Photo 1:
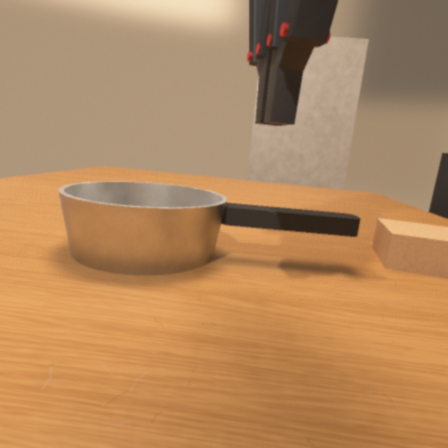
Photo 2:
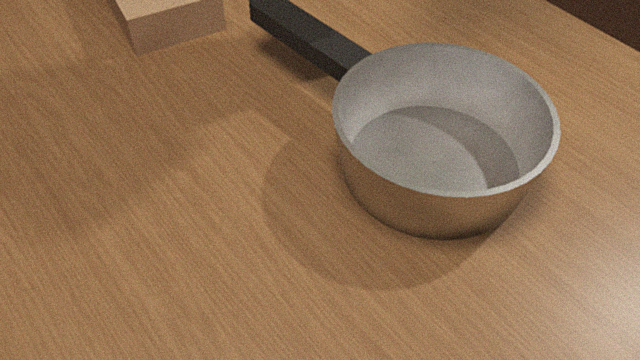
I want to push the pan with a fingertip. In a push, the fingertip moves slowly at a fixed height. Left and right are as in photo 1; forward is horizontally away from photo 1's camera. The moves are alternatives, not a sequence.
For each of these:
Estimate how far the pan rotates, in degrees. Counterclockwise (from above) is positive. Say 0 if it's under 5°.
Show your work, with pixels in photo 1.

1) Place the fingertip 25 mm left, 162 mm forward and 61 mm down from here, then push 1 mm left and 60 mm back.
Center of mass: (156, 229)
Path: (216, 197) to (213, 208)
Looking along the push, its line passes 44 mm left of the center of mass.
Pushing on the left turns it clockwise.
Answer: -23

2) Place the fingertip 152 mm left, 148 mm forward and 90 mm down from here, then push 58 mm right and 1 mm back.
Center of mass: (156, 229)
Path: (78, 217) to (140, 223)
Looking along the push, its line passes 48 mm left of the center of mass.
Pushing on the left turns it clockwise.
Answer: -17
